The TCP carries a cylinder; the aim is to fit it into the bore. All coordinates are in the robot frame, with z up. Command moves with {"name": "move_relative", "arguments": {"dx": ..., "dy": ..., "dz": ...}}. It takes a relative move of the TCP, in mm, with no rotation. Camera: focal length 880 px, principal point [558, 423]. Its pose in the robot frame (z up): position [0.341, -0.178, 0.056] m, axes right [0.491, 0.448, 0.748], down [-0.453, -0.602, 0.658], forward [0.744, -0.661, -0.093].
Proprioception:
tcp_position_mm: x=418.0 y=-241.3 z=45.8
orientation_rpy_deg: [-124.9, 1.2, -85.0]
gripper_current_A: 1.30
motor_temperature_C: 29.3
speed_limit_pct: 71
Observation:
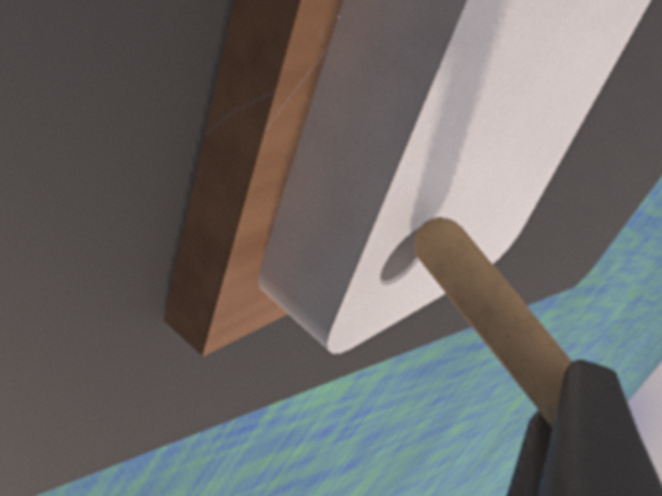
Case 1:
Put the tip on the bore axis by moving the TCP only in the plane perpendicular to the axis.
{"name": "move_relative", "arguments": {"dx": -0.9, "dy": -4.7, "dz": 0.0}}
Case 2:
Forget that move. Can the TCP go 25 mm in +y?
{"name": "move_relative", "arguments": {"dx": 0.0, "dy": 25.0, "dz": 0.0}}
